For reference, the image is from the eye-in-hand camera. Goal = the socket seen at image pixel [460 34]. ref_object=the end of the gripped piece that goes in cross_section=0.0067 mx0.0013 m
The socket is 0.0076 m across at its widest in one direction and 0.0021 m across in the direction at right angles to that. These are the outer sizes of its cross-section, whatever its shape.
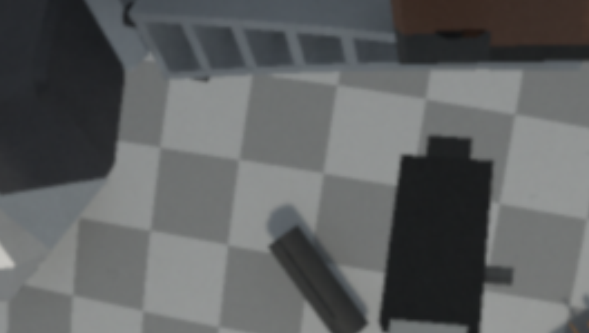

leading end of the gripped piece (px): (450, 138)
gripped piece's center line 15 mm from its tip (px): (440, 228)
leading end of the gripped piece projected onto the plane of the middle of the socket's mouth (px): (448, 77)
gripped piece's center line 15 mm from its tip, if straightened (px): (452, 228)
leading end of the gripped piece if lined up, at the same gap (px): (463, 97)
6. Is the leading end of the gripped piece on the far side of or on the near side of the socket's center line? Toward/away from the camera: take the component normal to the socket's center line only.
far side
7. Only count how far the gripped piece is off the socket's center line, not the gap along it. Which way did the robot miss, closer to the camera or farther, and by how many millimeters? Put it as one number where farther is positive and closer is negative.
+11 mm
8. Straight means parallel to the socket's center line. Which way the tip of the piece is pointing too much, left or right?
It points too much to the right.
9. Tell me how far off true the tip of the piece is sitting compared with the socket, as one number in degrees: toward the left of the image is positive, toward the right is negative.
-6°
